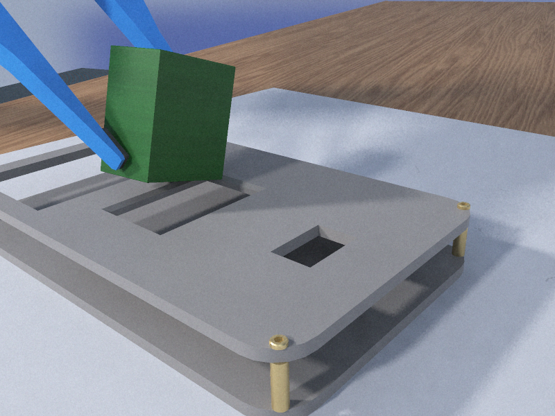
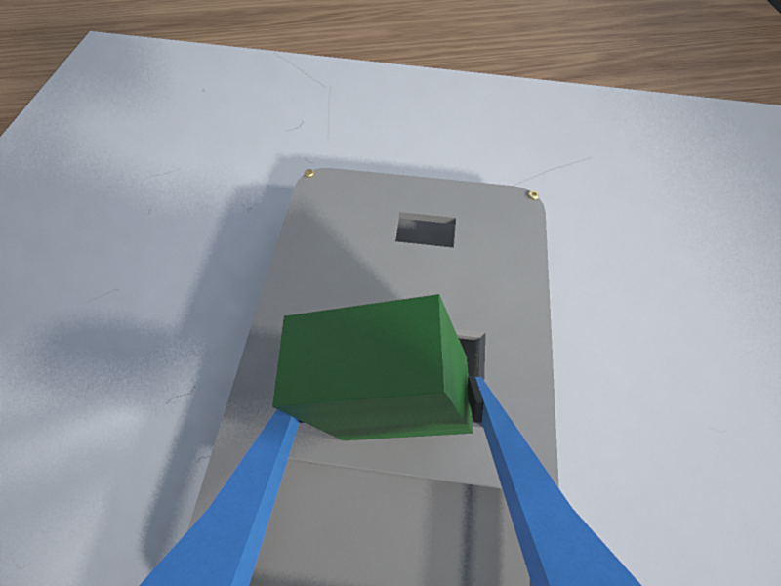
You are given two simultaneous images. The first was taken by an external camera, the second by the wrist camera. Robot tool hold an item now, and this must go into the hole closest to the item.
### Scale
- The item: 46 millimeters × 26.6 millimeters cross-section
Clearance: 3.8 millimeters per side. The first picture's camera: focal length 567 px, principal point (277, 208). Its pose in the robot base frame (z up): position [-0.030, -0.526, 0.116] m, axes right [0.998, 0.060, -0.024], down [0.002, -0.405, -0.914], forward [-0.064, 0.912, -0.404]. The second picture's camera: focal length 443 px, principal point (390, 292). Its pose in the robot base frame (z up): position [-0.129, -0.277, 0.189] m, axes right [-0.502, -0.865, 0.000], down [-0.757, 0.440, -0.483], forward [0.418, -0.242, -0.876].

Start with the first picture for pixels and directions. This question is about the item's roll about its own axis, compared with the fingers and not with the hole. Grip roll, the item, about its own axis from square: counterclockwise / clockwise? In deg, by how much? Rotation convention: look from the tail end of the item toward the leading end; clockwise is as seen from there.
0°

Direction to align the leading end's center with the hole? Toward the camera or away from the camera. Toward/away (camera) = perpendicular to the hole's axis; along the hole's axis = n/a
toward

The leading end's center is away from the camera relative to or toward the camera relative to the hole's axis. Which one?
away

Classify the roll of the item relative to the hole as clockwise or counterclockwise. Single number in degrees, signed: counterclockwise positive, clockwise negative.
7

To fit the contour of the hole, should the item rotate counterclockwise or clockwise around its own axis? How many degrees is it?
clockwise, 7°

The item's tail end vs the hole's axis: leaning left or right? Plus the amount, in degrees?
right, 12°

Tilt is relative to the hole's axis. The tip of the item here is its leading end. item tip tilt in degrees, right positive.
-12

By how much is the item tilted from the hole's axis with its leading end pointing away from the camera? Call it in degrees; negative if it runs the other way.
-12

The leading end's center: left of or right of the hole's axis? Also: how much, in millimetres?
left, 8.2 mm
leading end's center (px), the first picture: (164, 175)
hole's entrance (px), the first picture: (186, 198)
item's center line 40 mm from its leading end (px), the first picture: (174, 80)
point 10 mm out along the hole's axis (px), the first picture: (184, 175)
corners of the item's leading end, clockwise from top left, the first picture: (100, 171), (178, 169), (222, 179), (147, 183)
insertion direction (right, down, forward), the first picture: [0.02, 0.91, 0.40]
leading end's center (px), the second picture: (405, 399)
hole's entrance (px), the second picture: (410, 368)
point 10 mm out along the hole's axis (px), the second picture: (411, 359)
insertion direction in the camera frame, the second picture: [0.00, 0.48, 0.88]
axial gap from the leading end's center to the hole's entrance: 6.7 mm
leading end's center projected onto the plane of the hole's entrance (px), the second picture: (404, 404)
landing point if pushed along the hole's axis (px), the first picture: (166, 190)

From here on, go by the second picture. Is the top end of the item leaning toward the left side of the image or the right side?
Left side

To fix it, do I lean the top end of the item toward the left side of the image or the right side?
Right side

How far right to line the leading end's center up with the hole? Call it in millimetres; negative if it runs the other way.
0.5

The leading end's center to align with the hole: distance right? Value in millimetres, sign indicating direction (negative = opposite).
0.5
